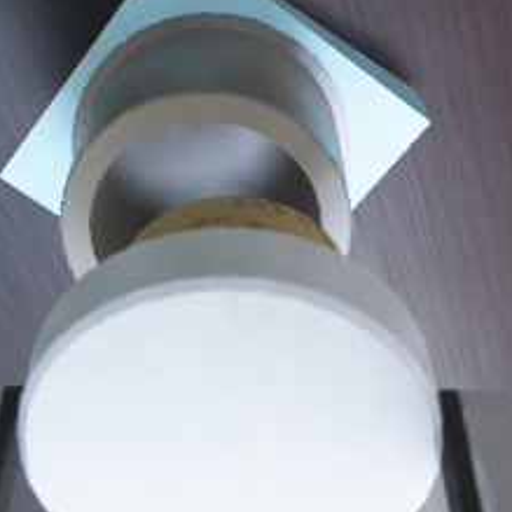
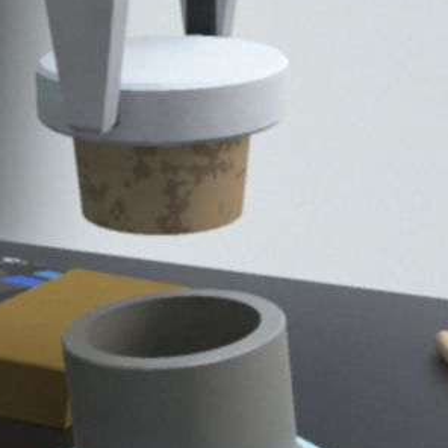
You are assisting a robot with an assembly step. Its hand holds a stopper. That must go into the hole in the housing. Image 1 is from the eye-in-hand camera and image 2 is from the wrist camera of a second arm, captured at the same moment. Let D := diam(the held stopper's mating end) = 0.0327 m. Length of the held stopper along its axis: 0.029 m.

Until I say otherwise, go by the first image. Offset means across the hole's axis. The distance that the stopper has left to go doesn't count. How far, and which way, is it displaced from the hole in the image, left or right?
4.2 mm right
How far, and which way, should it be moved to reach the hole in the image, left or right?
4.2 mm left
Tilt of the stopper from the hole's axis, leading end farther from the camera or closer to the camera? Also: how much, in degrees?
6° closer
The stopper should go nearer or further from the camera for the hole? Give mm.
Further, 1.4 mm.
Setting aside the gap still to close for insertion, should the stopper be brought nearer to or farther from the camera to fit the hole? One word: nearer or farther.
farther
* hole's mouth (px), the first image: [205, 231]
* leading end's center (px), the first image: [233, 297]
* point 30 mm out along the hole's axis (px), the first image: [198, 342]
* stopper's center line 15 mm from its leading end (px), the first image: [231, 372]
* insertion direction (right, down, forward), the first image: [0.02, -0.51, 0.86]
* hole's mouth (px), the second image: [171, 325]
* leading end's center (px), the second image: [161, 209]
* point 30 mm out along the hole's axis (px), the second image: [154, 169]
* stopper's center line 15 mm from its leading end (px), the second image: [160, 132]
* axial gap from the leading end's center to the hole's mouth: 0.0212 m
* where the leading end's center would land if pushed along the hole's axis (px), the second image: [174, 317]
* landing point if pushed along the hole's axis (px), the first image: [235, 223]
